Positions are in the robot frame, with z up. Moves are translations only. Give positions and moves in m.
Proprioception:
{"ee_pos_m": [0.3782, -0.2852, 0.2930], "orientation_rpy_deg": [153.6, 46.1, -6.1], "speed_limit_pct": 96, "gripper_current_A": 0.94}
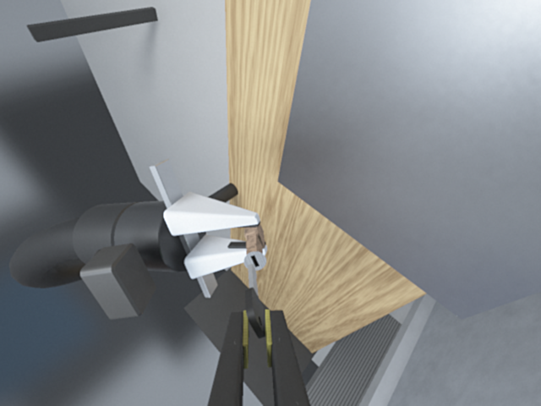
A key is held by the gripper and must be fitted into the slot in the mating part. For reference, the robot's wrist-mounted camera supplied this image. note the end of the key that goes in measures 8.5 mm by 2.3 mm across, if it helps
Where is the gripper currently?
[0.3782, -0.2852, 0.2930]
